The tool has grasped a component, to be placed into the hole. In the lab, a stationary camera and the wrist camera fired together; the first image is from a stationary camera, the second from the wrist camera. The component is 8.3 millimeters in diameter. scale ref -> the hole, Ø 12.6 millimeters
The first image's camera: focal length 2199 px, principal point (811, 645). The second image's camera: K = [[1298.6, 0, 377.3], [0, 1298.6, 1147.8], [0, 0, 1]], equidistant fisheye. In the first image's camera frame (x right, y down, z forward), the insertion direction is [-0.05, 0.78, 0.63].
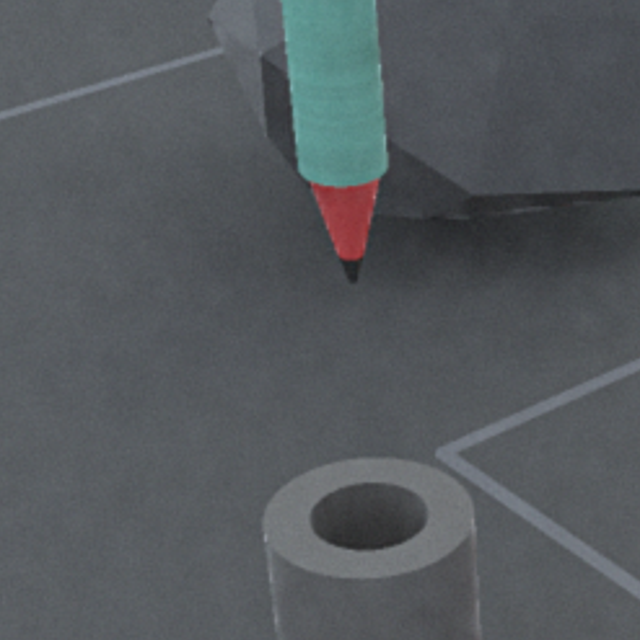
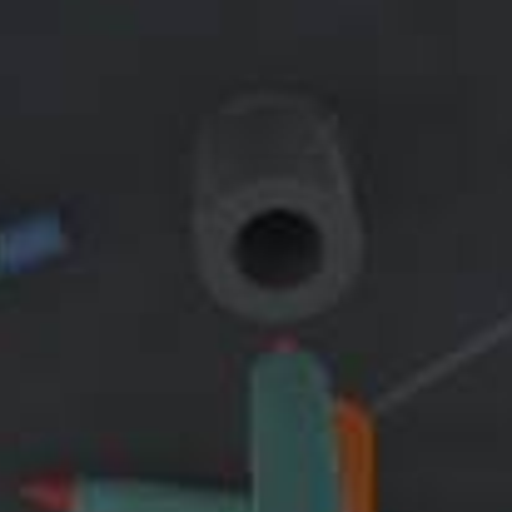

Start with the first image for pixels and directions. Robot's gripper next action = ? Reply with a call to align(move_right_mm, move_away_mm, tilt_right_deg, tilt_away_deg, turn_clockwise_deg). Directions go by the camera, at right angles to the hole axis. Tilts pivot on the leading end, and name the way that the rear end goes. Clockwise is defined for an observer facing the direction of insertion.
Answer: align(-0.5, 0.7, 0, 0, 0)
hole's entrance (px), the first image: (369, 515)
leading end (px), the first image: (353, 281)
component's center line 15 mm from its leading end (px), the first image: (341, 142)
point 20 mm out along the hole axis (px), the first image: (355, 356)
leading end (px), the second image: (282, 337)
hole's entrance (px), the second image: (278, 250)
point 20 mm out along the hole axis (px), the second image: (284, 304)
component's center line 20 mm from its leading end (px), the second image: (289, 411)
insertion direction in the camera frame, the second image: [-0.09, -0.87, 0.49]
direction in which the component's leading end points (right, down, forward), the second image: [-0.09, -0.87, 0.49]
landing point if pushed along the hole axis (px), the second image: (274, 254)
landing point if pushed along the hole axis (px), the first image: (374, 519)
